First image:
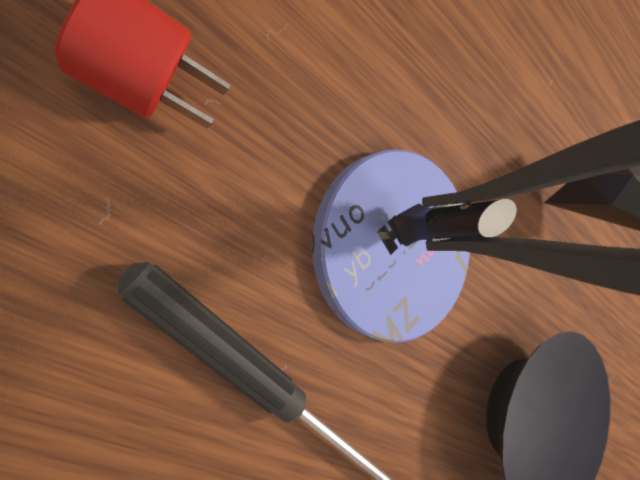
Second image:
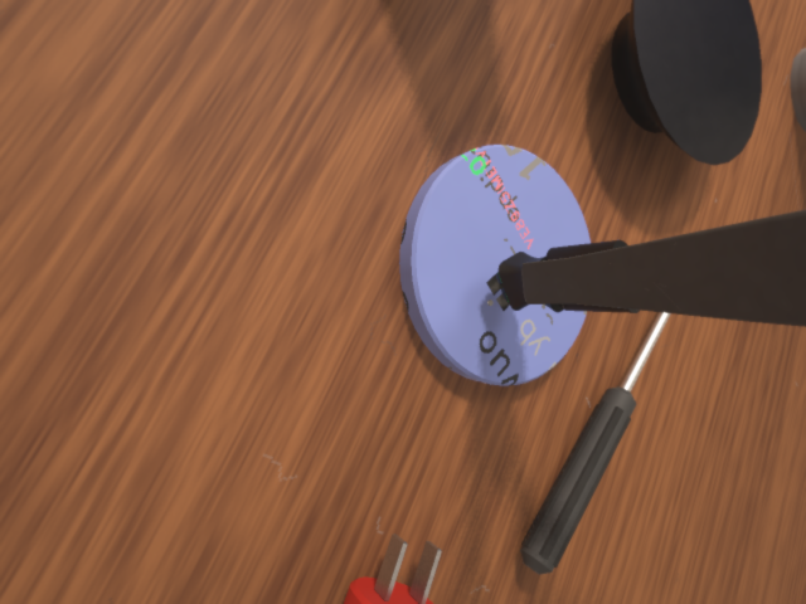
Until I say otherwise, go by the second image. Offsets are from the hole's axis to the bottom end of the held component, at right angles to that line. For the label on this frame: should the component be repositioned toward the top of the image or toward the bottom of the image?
Bottom

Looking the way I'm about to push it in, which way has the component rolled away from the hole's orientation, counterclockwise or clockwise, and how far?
Clockwise, 12°.

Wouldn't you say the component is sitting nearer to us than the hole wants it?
Yes

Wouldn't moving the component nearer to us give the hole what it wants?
No

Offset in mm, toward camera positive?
3.9 mm

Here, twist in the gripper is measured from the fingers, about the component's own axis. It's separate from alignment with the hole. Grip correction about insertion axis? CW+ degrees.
+19°
